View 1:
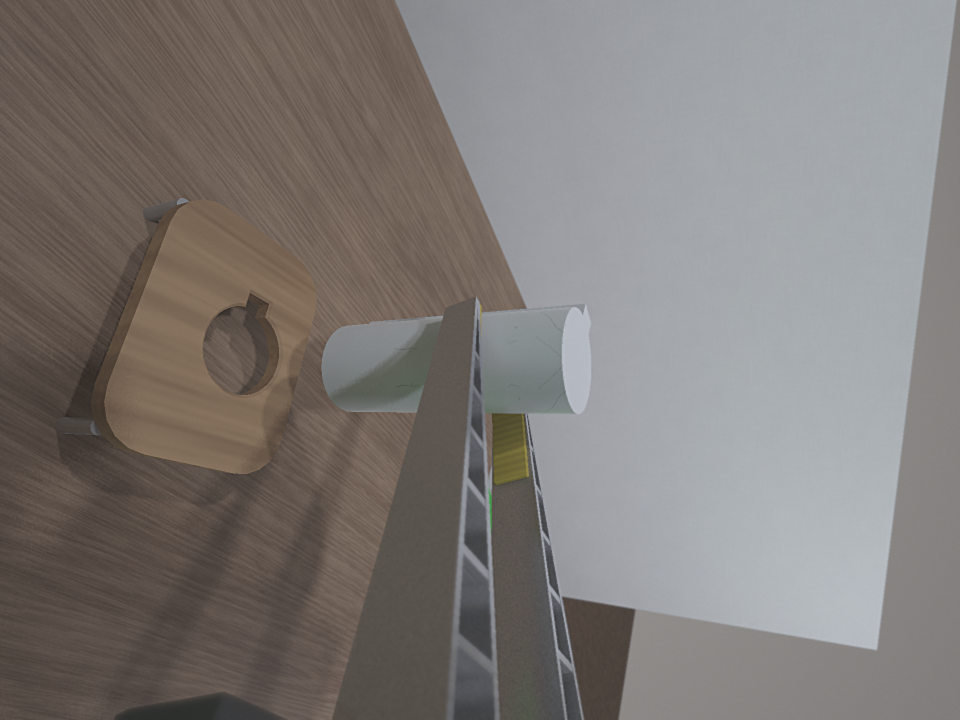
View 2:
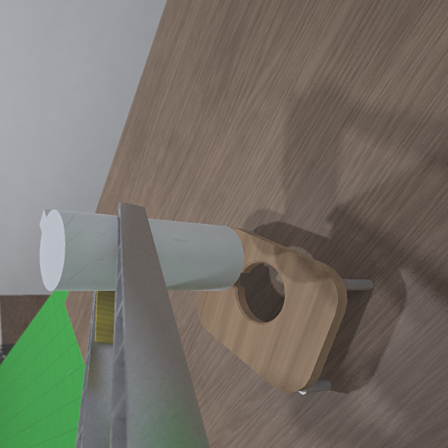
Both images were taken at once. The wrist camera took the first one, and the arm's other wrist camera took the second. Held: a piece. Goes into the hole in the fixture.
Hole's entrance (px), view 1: (245, 350)
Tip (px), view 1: (352, 368)
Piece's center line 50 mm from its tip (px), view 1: (475, 364)
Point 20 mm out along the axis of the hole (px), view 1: (286, 348)
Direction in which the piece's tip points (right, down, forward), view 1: [-0.90, 0.04, 0.44]
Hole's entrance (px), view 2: (258, 292)
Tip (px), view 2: (219, 258)
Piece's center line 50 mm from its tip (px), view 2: (127, 253)
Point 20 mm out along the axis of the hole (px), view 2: (229, 292)
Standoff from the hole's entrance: 34.3 mm
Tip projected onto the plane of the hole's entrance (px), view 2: (270, 260)
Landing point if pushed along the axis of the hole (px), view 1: (283, 371)

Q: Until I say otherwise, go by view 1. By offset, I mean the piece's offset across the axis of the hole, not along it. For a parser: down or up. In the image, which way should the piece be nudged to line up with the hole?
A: up

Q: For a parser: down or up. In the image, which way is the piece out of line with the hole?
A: down

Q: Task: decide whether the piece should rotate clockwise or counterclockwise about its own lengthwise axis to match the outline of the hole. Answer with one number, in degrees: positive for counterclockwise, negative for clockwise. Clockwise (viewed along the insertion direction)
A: 23

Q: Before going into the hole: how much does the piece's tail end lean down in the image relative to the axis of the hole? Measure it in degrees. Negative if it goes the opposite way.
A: 0

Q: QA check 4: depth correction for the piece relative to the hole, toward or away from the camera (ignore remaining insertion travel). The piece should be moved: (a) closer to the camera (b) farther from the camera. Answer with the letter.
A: a

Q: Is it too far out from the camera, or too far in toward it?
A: Too far out from the camera, 16.7 mm.

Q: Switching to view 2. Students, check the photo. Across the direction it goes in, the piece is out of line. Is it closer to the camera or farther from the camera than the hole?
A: Closer

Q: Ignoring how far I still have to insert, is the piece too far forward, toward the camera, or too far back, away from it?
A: It's too far forward.
